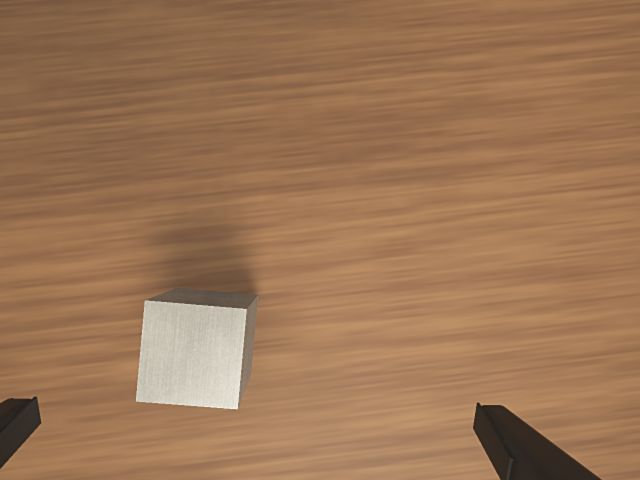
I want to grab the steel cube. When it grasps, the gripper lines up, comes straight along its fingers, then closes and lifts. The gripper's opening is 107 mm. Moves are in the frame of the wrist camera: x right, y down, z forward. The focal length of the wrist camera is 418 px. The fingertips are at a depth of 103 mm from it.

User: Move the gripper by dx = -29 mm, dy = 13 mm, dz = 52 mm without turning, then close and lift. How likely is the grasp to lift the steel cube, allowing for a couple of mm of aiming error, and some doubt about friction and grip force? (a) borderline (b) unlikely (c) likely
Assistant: a

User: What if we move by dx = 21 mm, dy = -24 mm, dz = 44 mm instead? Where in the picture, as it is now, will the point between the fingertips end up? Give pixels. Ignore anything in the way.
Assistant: (338, 293)

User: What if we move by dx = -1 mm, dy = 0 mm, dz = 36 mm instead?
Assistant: (273, 367)
